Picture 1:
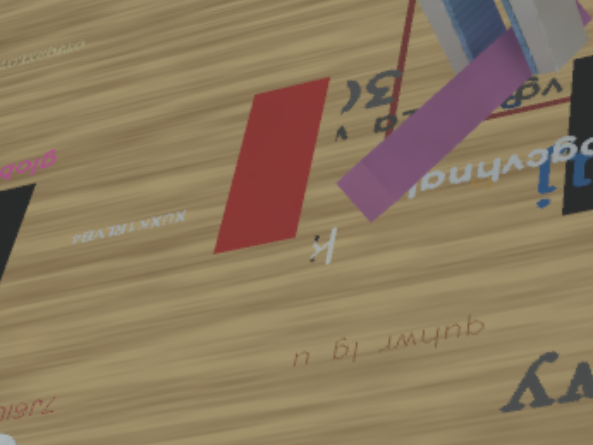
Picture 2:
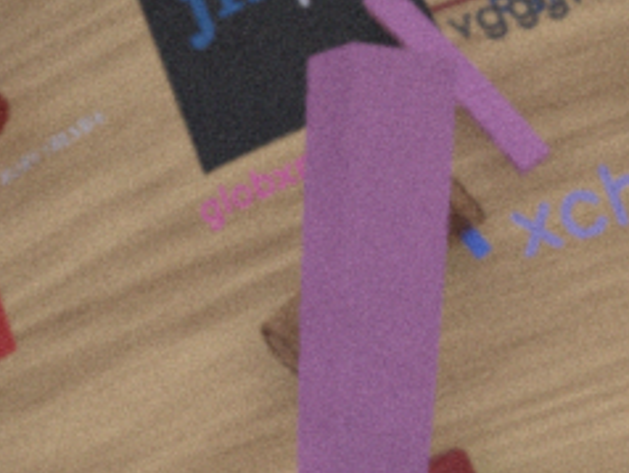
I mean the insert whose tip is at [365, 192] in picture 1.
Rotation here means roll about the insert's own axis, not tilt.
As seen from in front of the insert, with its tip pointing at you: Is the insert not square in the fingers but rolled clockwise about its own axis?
no

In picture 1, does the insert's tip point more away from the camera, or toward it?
toward
